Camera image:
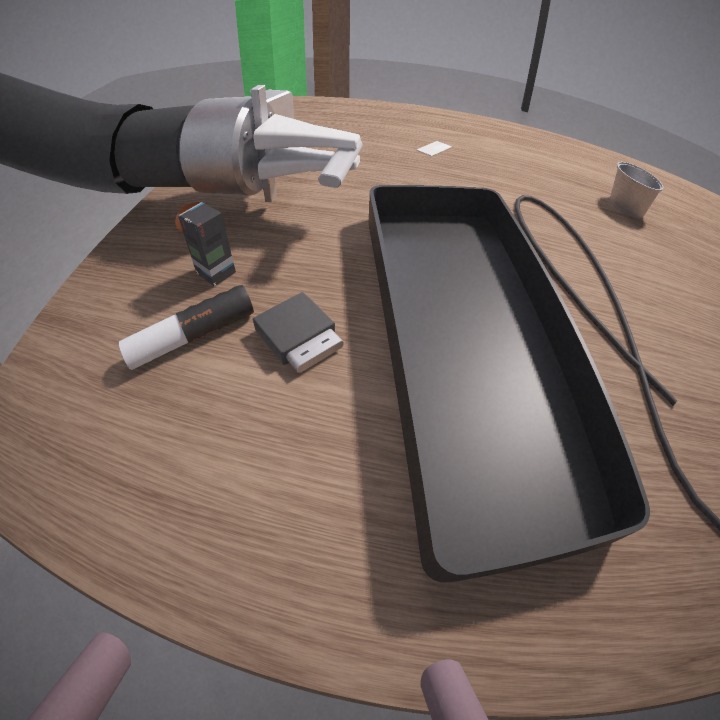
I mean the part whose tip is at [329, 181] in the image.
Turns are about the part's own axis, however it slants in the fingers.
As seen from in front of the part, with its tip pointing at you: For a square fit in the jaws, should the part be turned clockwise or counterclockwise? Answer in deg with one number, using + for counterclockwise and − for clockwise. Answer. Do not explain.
5.4

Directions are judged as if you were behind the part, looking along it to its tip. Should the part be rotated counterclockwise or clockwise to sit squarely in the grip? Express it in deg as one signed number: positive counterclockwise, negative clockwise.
-5.4

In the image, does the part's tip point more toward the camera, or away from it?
Toward
